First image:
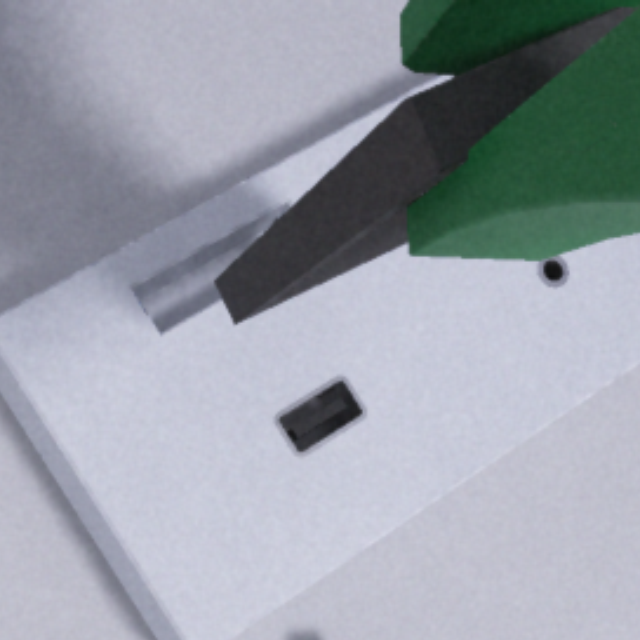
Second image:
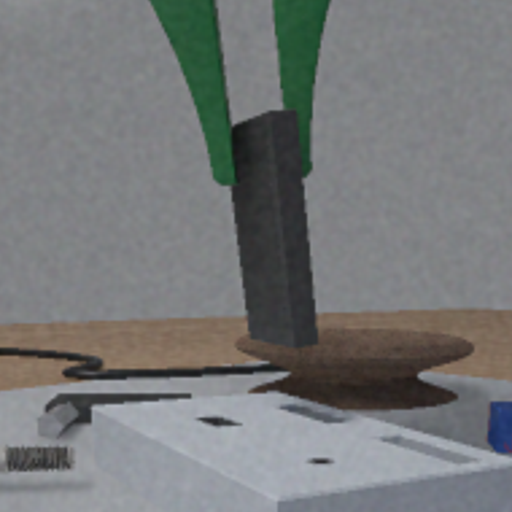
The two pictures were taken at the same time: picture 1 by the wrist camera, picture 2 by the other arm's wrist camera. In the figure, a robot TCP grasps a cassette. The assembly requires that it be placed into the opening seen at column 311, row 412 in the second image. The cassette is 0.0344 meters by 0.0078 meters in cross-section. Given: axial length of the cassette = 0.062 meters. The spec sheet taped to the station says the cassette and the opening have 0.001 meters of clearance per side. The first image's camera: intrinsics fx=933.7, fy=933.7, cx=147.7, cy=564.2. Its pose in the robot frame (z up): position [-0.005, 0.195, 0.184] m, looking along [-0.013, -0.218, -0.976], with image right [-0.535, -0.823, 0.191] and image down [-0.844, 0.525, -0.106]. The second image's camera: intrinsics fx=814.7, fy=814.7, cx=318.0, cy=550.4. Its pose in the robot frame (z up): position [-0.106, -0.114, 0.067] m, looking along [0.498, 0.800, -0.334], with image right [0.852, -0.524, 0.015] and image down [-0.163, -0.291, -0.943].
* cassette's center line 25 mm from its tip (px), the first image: [385, 206]
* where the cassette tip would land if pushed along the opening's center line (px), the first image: [267, 314]
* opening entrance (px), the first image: [225, 265]
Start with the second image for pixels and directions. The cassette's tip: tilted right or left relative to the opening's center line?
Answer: right
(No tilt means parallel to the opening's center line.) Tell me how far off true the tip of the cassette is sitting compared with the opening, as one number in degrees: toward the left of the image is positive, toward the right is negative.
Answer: -6.4°
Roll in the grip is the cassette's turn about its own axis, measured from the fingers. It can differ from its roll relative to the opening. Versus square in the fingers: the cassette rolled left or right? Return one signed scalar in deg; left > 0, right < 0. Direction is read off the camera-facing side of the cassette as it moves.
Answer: -24.5
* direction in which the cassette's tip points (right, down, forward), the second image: [0.10, 0.92, 0.37]
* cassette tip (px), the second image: [282, 341]
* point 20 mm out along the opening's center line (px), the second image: [312, 350]
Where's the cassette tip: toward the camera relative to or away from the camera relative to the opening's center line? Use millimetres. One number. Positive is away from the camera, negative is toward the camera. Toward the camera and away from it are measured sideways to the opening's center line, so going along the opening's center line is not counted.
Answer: -8
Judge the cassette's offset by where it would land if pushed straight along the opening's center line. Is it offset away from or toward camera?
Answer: Toward
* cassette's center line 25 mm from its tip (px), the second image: [273, 256]
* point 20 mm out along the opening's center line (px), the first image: [258, 215]
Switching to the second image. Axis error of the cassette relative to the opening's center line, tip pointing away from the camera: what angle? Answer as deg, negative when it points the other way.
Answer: 2.5
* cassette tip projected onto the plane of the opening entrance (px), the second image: [282, 416]
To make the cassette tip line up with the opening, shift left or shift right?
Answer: right
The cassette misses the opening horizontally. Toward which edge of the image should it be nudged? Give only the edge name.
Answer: right
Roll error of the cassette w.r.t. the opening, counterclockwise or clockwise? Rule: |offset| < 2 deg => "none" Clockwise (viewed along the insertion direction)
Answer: clockwise
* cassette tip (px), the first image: [311, 262]
